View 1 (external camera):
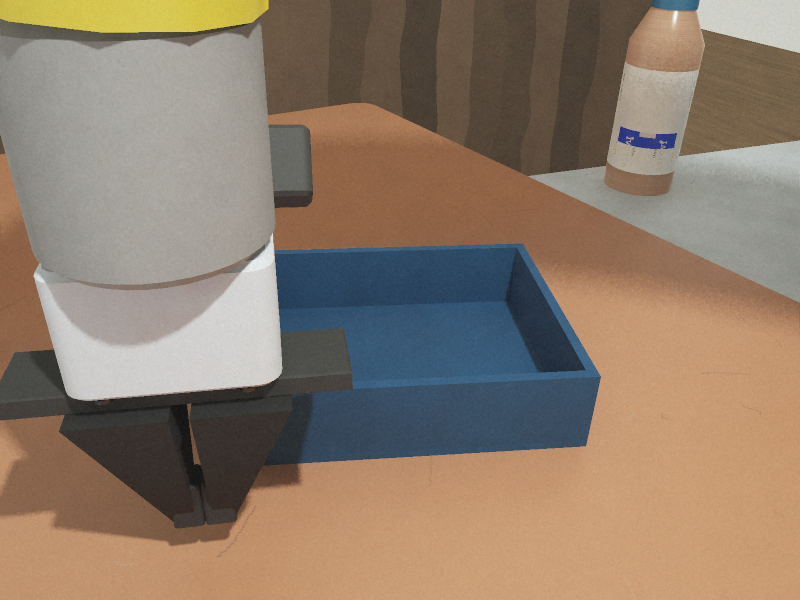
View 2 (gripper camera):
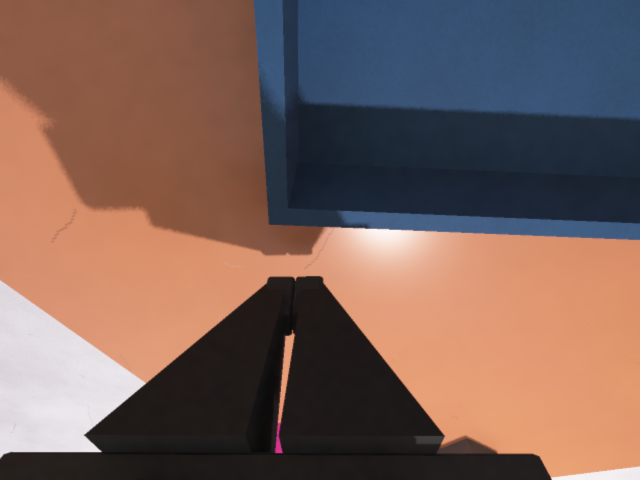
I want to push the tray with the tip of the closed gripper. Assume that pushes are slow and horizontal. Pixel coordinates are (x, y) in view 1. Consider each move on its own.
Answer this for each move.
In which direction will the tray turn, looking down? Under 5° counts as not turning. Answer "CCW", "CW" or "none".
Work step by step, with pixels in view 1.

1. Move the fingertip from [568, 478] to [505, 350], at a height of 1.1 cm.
Center of mass: [390, 350]
Looking along the push, its line passes 4.8 cm right of the center of mass.
Pushing on the right turns it counterclockwise.
Answer: CCW

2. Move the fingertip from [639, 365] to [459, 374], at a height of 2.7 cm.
Center of mass: [390, 350]
Looking along the push, its line passes 4.0 cm left of the center of mass.
Pushing on the left turns it clockwise.
Answer: CW
